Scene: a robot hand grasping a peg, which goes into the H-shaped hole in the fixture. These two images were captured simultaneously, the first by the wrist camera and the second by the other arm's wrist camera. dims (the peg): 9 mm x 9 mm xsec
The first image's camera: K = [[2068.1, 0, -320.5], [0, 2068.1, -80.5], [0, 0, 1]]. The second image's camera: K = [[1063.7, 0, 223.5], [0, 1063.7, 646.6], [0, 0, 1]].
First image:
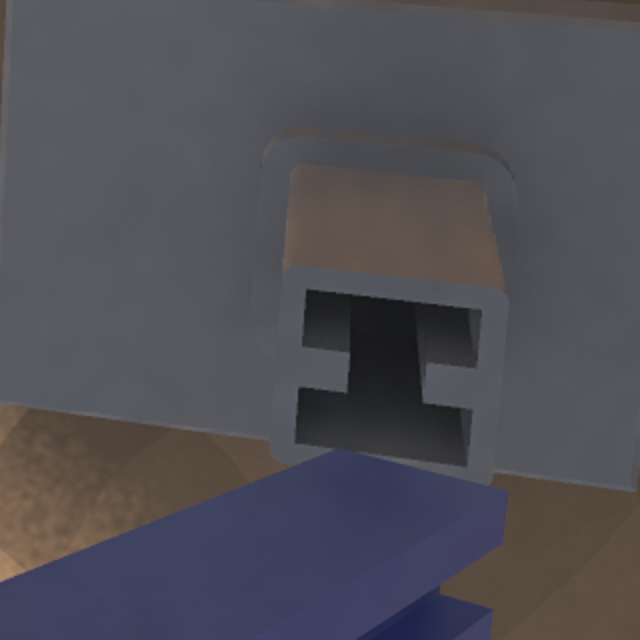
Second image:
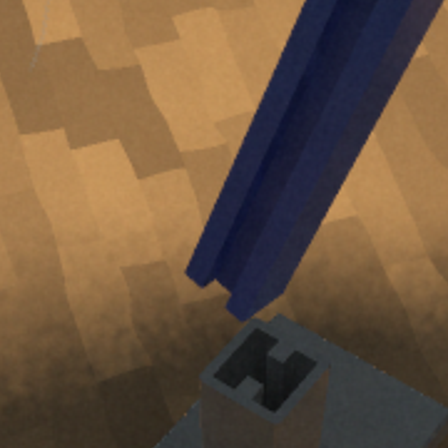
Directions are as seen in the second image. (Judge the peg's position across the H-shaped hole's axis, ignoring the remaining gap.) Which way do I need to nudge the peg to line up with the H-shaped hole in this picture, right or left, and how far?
Right, 4.2 mm

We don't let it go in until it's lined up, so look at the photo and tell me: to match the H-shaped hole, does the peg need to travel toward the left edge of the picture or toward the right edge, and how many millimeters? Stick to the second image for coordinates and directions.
Toward the right edge, 4.2 mm

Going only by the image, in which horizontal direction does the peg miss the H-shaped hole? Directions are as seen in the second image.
Leftward

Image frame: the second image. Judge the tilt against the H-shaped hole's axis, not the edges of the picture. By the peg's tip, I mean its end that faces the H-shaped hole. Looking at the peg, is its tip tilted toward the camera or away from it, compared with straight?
toward

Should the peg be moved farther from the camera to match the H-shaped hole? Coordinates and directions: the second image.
No

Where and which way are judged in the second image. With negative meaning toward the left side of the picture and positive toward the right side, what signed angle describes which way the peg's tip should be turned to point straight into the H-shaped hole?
+21°

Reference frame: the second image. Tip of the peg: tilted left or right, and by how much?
Left by 21°
